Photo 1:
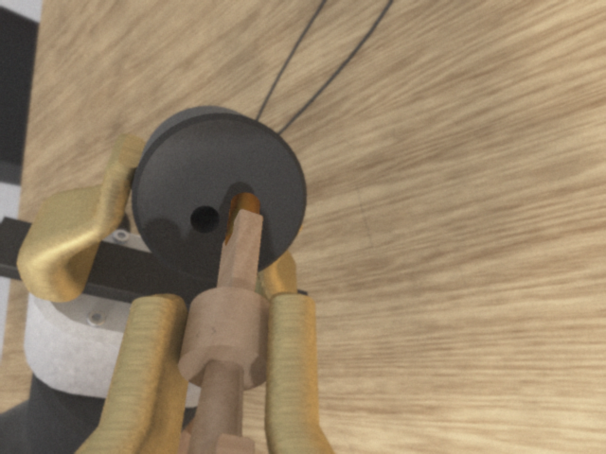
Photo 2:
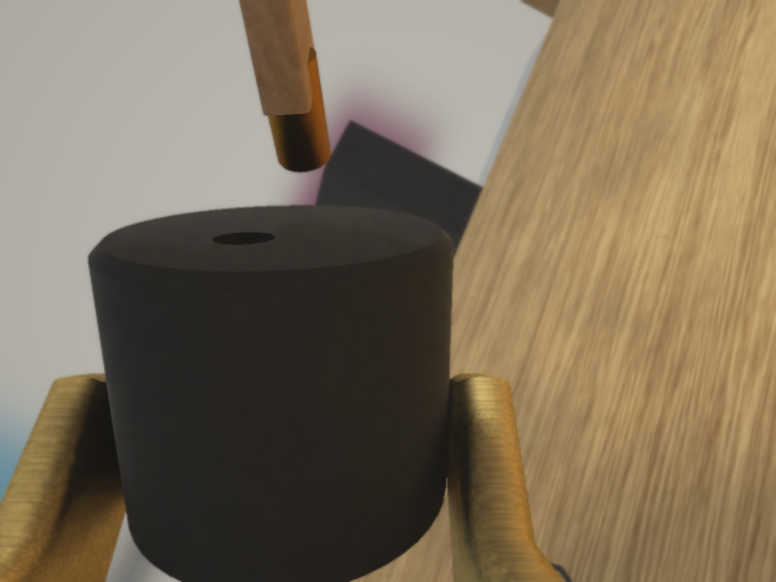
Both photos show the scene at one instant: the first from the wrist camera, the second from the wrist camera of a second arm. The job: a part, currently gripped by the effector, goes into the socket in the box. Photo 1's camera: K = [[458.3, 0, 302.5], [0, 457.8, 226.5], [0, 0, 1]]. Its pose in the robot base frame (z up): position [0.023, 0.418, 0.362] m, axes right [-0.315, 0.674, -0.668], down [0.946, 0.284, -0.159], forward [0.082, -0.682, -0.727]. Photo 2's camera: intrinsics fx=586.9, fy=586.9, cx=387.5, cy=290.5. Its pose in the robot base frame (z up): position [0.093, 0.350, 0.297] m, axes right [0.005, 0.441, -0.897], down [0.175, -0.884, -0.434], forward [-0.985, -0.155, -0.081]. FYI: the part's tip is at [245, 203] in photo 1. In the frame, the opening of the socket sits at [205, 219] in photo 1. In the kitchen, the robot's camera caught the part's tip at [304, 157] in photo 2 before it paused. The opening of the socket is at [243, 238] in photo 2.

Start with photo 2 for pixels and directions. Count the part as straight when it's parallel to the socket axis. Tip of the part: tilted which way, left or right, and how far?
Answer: 9° to the right
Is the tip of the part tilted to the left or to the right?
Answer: The tip is tilted to the right.
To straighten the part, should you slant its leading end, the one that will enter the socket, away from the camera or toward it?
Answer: toward
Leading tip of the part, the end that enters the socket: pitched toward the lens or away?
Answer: Away
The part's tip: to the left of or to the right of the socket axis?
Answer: right
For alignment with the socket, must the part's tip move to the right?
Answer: no
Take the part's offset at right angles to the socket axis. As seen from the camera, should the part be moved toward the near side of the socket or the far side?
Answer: near
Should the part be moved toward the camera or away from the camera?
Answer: toward the camera
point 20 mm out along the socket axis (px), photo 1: [214, 253]
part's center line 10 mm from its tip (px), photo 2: [287, 65]
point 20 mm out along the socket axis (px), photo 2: [227, 11]
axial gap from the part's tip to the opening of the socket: 0.0071 m
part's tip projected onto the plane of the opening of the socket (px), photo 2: [307, 224]
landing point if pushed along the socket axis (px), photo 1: [240, 194]
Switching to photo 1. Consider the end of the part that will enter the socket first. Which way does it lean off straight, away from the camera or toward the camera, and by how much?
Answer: Toward the camera, 21°
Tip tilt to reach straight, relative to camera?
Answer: 21° away from the camera.
